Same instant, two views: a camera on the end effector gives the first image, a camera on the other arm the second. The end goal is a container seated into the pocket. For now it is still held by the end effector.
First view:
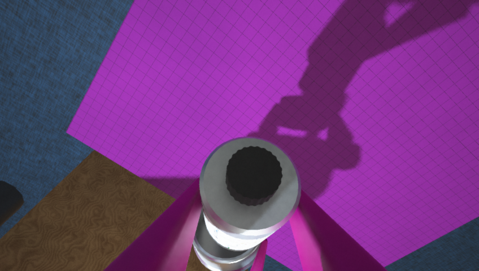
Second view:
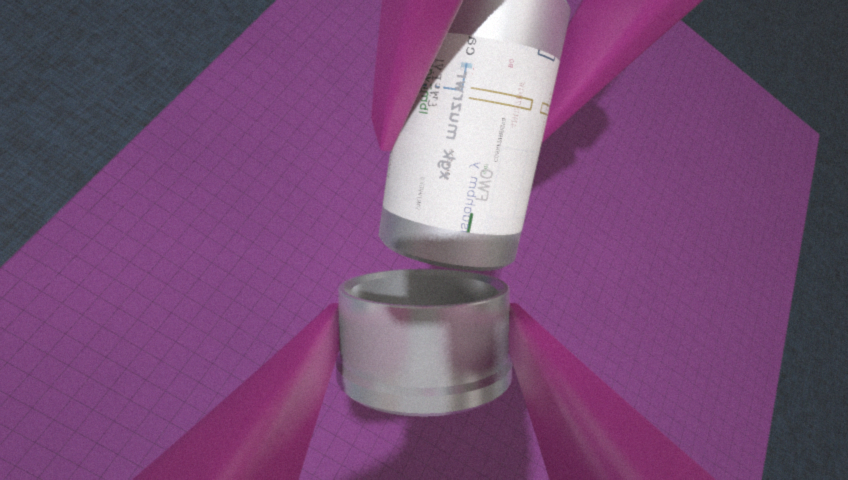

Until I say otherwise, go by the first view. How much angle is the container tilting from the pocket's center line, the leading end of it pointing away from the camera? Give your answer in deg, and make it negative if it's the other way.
+11
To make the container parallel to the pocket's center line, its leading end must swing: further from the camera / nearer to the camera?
nearer
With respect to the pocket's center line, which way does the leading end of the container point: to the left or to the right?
left
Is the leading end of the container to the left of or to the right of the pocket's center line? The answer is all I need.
right
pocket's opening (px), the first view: (226, 222)
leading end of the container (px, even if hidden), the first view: (237, 216)
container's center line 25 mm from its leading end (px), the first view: (240, 208)
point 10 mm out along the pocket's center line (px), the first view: (226, 217)
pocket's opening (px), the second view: (423, 284)
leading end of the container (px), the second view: (445, 248)
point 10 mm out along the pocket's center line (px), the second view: (423, 256)
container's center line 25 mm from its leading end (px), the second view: (458, 180)
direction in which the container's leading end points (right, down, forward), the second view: [-0.16, 0.96, 0.24]
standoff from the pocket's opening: 12 mm
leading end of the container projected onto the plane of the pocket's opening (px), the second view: (445, 281)
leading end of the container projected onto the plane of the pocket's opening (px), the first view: (238, 221)
